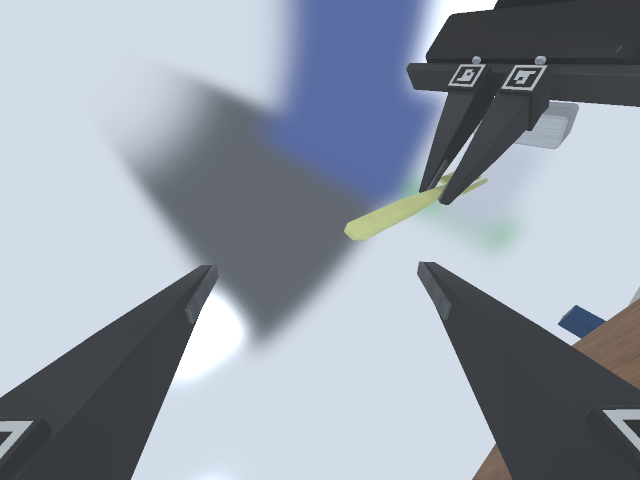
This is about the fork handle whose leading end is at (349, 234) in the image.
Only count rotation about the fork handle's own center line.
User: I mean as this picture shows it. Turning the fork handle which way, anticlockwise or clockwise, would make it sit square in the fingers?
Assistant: Anticlockwise

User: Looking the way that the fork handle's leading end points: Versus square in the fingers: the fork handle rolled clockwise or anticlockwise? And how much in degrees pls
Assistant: Anticlockwise, 15°
